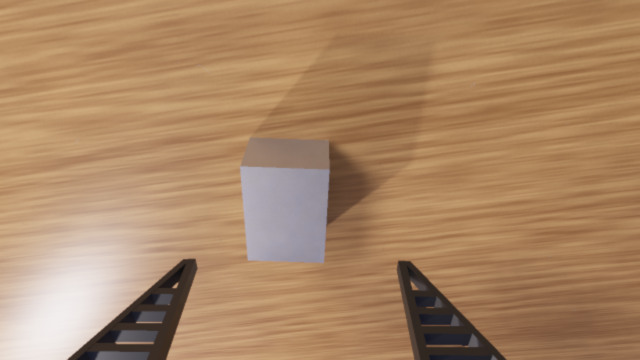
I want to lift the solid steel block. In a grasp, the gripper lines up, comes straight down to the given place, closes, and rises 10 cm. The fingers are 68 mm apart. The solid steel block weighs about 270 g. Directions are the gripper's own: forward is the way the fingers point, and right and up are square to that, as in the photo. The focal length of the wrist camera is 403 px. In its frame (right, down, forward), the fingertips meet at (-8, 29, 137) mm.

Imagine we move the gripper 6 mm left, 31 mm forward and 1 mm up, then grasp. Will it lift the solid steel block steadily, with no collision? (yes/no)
yes

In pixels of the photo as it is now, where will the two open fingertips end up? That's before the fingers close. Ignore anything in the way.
(202, 205) and (371, 207)

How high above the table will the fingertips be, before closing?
18 mm

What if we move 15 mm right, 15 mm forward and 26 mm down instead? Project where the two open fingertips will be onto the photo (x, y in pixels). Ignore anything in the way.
(252, 283) and (420, 285)

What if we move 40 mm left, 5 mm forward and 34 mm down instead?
(114, 314) and (285, 315)

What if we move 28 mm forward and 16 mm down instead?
(220, 243) and (382, 244)
